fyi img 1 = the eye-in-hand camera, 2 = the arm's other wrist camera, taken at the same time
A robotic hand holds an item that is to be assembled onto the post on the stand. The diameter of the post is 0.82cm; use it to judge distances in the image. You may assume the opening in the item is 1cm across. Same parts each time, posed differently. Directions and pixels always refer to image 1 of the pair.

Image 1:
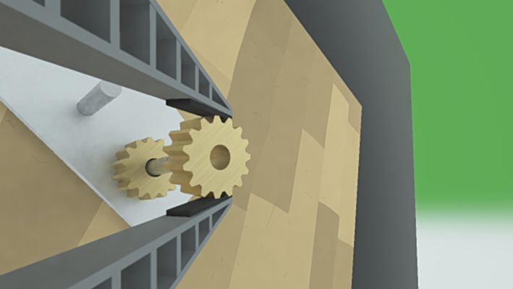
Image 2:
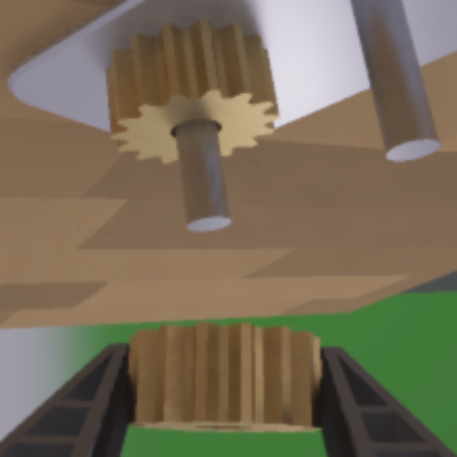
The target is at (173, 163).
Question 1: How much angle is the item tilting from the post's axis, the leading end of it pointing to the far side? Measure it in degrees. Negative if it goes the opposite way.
2
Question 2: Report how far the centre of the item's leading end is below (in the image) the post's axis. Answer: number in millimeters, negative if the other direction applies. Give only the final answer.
0.0
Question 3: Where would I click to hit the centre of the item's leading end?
(199, 156)
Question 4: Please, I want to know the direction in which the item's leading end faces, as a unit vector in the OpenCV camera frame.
[-0.76, -0.01, 0.65]
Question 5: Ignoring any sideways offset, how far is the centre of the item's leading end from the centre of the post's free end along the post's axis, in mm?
20.9 mm

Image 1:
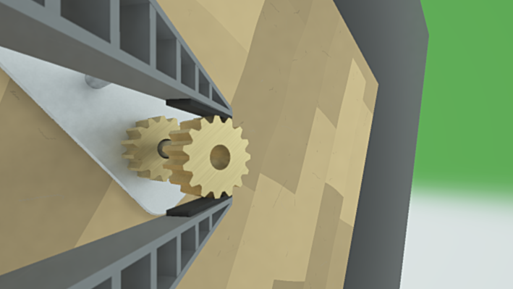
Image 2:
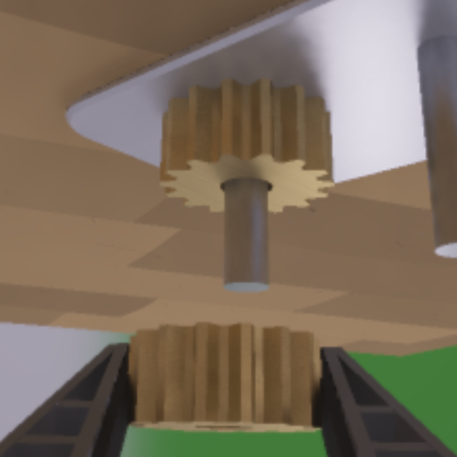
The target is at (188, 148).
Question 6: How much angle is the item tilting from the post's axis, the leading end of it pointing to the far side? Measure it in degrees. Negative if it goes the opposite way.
0
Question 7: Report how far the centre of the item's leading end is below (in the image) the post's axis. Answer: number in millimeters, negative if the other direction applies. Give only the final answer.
3.7
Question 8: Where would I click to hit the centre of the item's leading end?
(199, 156)
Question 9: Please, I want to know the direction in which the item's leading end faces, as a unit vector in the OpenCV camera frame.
[-0.76, -0.01, 0.65]
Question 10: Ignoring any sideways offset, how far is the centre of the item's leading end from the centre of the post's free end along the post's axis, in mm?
9.3 mm

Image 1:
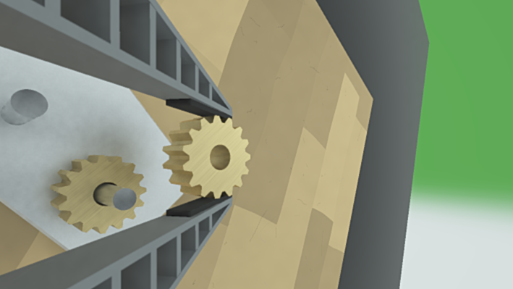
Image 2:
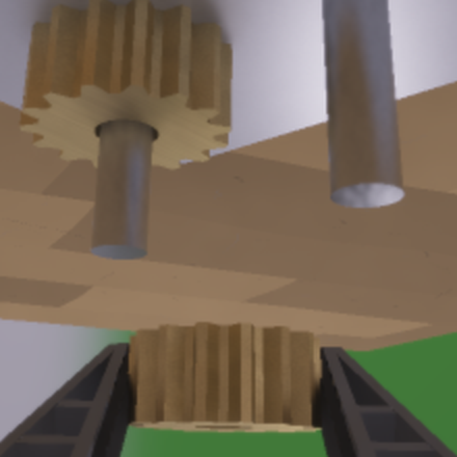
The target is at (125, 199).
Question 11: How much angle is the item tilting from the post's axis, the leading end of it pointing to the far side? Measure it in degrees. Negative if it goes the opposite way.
0
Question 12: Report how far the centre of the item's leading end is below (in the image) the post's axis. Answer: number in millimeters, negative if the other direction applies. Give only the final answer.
-19.9
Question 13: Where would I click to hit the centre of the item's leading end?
(199, 156)
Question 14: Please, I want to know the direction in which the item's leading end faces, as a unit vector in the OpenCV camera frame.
[-0.76, -0.01, 0.65]
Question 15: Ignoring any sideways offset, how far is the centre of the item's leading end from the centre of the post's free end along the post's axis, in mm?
8.1 mm

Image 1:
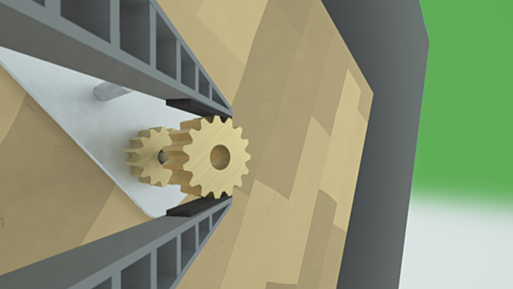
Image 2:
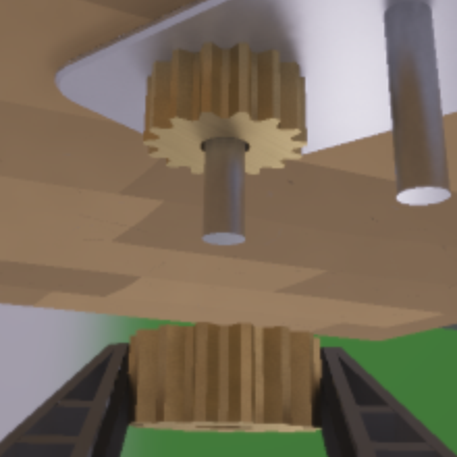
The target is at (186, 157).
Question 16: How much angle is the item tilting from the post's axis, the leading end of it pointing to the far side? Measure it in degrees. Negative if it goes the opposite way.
0
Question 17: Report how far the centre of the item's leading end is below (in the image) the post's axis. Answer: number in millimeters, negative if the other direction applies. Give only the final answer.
-0.3
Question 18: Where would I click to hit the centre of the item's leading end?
(199, 156)
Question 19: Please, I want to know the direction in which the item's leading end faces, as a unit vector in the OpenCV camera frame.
[-0.76, -0.01, 0.65]
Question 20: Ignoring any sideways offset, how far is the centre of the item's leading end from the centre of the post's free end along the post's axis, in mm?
19.6 mm

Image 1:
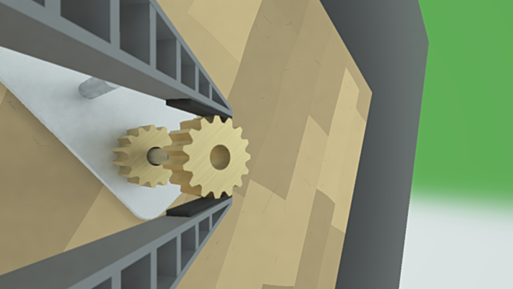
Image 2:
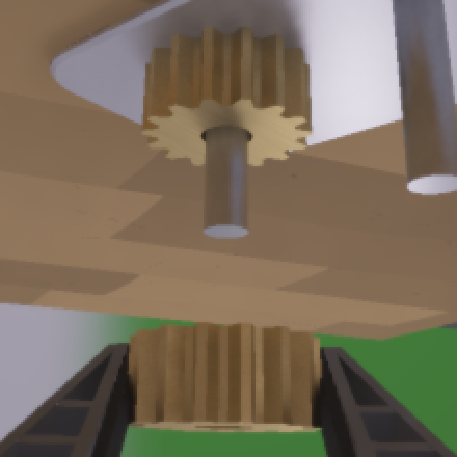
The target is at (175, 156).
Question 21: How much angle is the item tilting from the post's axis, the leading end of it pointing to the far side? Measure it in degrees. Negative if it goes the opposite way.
0
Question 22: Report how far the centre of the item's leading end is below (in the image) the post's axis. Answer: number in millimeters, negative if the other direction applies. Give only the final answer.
0.0
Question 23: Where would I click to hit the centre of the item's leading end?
(199, 156)
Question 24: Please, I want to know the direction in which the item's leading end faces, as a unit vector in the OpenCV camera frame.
[-0.76, -0.01, 0.65]
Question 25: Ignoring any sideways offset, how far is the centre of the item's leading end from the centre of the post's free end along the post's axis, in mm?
19.3 mm
